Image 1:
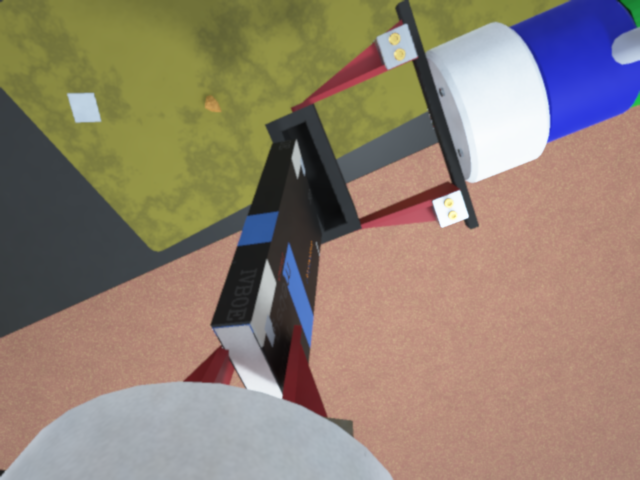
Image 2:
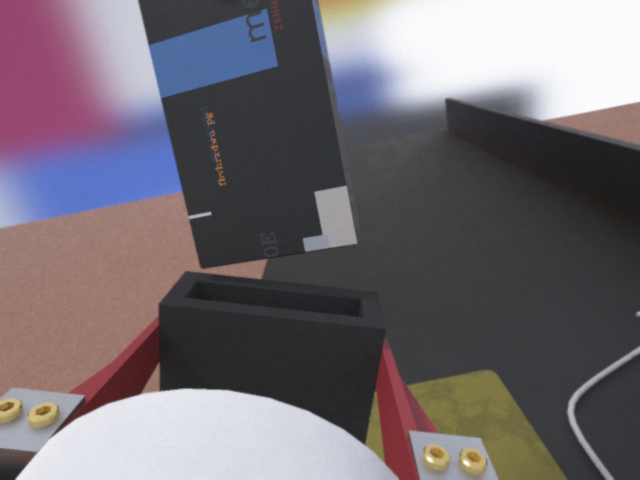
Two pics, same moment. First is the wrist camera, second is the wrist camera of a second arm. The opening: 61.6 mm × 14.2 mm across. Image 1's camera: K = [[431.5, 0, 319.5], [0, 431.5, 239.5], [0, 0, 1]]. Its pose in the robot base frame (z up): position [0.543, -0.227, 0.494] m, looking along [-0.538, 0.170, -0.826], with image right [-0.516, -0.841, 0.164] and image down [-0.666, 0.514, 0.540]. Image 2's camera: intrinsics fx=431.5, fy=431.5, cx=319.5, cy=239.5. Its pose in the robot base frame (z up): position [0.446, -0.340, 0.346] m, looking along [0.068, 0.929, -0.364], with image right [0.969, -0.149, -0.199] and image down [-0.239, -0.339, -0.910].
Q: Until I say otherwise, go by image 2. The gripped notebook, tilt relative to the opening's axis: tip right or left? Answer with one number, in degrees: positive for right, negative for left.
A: 16.4

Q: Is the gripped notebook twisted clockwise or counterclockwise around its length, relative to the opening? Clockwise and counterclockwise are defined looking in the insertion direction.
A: clockwise

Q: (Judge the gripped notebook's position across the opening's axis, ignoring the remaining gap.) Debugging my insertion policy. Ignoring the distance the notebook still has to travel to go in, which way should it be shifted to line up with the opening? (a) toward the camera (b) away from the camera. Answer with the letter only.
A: a

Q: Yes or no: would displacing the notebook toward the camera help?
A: Yes

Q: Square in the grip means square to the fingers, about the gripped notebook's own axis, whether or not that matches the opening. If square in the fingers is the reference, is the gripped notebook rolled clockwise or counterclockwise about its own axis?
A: counterclockwise

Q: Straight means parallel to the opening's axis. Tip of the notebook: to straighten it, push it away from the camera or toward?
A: Away
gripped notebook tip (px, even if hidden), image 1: [298, 191]
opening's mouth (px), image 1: [315, 178]
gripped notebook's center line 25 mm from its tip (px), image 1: [293, 218]
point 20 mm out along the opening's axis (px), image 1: [314, 185]
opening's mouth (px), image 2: [277, 297]
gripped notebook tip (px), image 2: [280, 254]
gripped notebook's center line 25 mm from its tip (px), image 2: [266, 187]
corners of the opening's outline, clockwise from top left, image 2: [198, 280], [361, 298], [363, 316], [186, 297]
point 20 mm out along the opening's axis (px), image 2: [282, 245]
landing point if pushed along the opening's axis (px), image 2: [278, 285]
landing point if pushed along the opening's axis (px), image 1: [299, 186]

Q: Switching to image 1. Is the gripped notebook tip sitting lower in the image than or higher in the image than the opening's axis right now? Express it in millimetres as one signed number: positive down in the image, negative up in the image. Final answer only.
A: 4.7
